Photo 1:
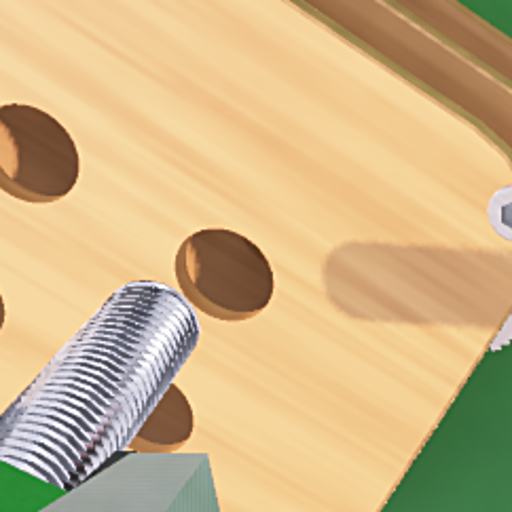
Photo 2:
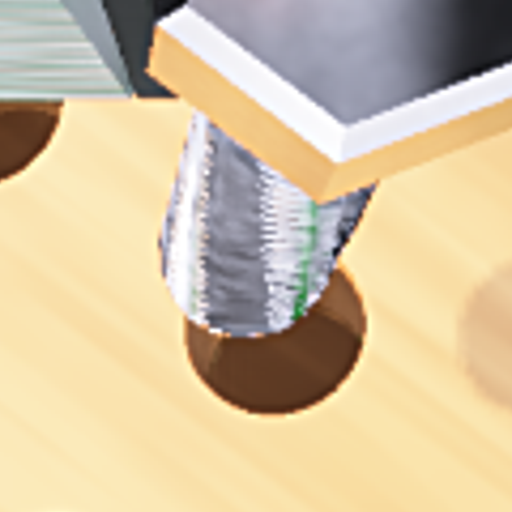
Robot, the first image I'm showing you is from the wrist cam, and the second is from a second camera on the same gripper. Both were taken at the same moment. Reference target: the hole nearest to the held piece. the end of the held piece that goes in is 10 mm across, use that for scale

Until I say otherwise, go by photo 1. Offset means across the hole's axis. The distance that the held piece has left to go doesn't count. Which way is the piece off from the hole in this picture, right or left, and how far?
Left, 0.8 mm

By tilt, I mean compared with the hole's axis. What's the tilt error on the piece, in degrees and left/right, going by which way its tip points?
9° left

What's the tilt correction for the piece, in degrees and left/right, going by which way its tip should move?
9° right
